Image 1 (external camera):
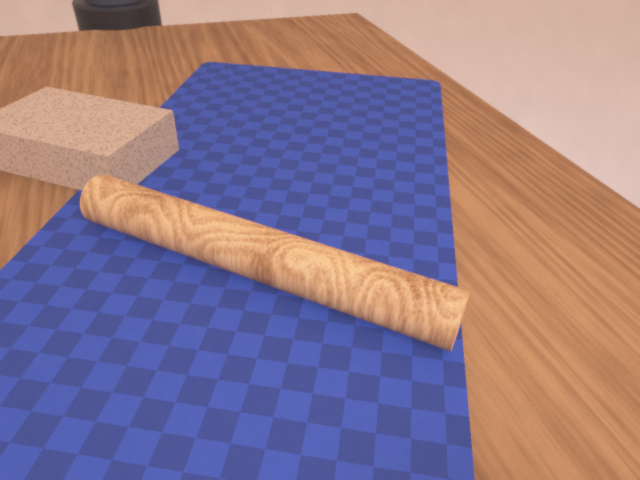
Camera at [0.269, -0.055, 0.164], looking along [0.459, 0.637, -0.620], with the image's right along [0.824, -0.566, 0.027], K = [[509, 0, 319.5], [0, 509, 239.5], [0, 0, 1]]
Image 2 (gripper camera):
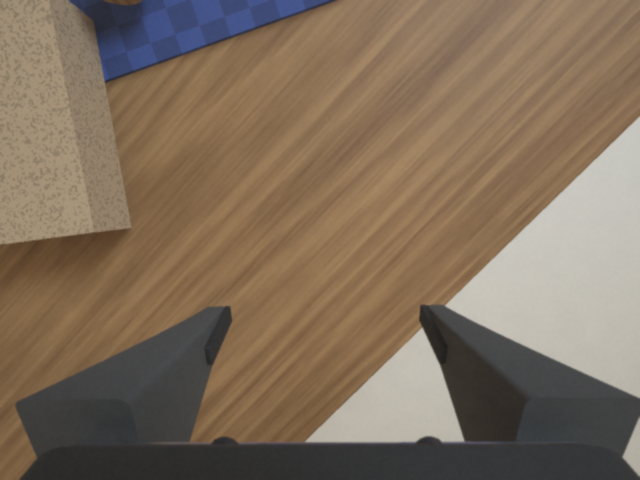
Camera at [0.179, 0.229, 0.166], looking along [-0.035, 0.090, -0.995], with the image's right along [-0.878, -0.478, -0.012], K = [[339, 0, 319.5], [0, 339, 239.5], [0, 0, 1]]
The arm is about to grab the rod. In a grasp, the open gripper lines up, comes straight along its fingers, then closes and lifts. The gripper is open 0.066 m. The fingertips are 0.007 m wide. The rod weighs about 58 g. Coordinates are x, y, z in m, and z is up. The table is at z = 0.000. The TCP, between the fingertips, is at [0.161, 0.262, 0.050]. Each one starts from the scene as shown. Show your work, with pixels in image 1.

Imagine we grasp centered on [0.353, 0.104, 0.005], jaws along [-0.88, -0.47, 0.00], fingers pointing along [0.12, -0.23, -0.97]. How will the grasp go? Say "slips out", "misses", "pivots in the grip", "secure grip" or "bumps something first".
Open fingertips: [224, 312] and [300, 229]
Their height above the table: 0.005 m
Way in: clear.
The fingers overlap it by 0.022 m from their tips.
Width at the pads: 0.025 m
Once gripped, the pads press on it head-on.
Weight: about 58 g
Center of mass: [256, 251]
The pads can hold that.
Answer: secure grip

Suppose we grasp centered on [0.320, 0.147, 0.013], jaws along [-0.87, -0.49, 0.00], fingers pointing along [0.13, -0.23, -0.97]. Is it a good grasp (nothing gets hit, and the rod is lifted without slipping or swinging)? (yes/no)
Open fingertips: [109, 271] and [201, 197]
Their height above the table: 0.013 m
Way in: clear.
The fingers overlap it by 0.014 m from their tips.
Width at the pads: 0.024 m
Once gripped, the pads press on it about 5° from head-on.
Weight: about 58 g
Center of mass: [256, 251]
The pads can hold that.
Answer: yes

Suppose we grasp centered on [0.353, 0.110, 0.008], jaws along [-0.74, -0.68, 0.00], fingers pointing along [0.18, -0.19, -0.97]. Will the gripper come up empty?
Open fingertips: [234, 305] and [278, 217]
Their height above the table: 0.008 m
Way in: clear.
The fingers overlap it by 0.019 m from their tips.
Width at the pads: 0.026 m
Once gripped, the pads press on it about 15° from head-on.
Weight: about 58 g
Center of mass: [256, 251]
The pads can hold that.
Answer: No

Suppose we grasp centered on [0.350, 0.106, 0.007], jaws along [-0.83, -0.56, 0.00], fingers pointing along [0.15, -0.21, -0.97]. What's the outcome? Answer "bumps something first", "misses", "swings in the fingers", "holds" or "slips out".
Open fingertips: [221, 313] and [286, 226]
Their height above the table: 0.007 m
Way in: clear.
The fingers overlap it by 0.020 m from their tips.
Width at the pads: 0.025 m
Once gripped, the pads press on it head-on.
Weight: about 58 g
Center of mass: [256, 251]
The pads can hold that.
Answer: holds

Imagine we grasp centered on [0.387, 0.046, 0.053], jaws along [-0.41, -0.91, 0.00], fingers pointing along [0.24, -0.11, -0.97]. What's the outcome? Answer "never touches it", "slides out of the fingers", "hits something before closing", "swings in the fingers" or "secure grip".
Open fingertips: [393, 178] and [453, 286]
Their height above the table: 0.053 m
Way in: clear.
Between the pads: nothing. They close 0.028 m short of it.
Answer: never touches it
